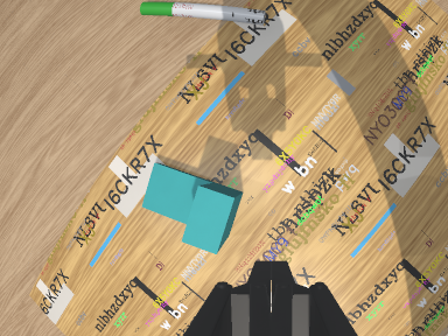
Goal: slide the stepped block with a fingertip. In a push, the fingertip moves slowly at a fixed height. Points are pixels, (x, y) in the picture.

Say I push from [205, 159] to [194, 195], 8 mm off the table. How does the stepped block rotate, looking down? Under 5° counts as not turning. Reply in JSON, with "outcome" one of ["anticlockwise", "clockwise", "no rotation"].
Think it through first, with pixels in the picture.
In the picture, it goes mostly down.
The center of mass is at [203, 208]. Projected to the push's height, it's at [207, 205].
The push's line passes left of the center of mass.
Pushing down, left of the center of mass, turns it counterclockwise.
Answer: {"outcome": "anticlockwise"}
